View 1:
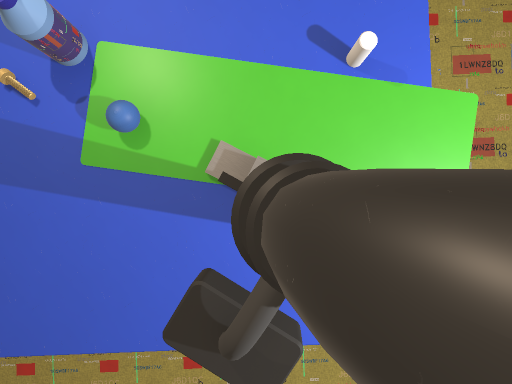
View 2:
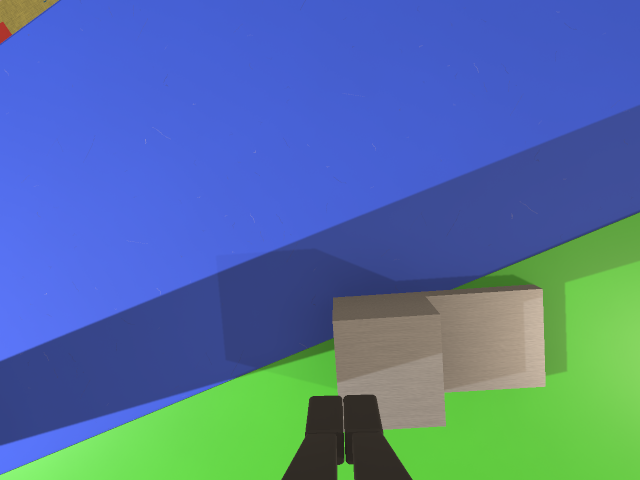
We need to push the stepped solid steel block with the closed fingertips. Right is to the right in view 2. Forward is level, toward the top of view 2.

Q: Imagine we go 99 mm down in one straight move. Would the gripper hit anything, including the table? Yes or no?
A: Yes
